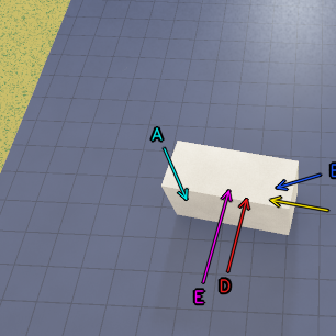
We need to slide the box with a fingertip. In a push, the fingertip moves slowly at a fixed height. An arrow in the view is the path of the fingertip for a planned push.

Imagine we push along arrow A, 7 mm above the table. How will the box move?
It slides, and turns counterclockwise by about 20° (seen from above).
